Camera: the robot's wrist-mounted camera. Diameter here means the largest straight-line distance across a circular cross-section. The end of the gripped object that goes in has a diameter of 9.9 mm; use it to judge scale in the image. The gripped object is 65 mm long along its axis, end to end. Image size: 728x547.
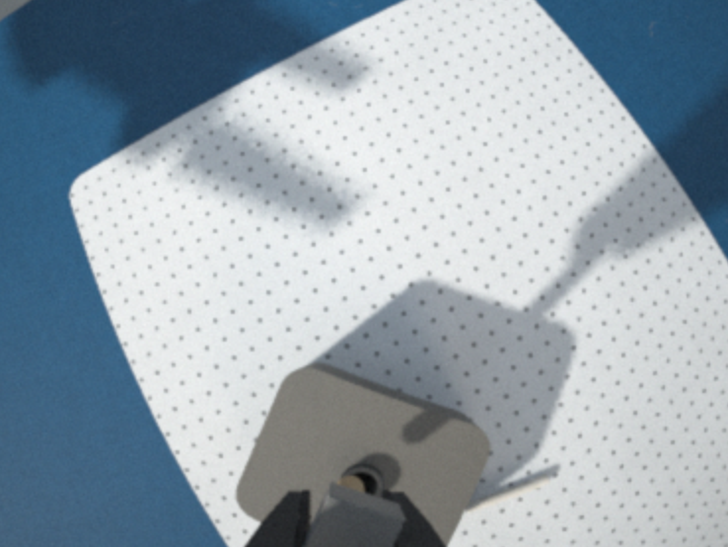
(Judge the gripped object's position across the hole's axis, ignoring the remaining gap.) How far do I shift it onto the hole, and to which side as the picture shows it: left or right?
4.4 mm to the right

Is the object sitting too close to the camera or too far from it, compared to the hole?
Too close

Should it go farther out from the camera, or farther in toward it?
Farther out from the camera, 2.8 mm.

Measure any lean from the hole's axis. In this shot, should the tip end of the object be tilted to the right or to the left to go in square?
It should be tilted to the right.

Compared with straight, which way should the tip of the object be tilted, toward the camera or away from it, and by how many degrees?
Toward the camera, 6°
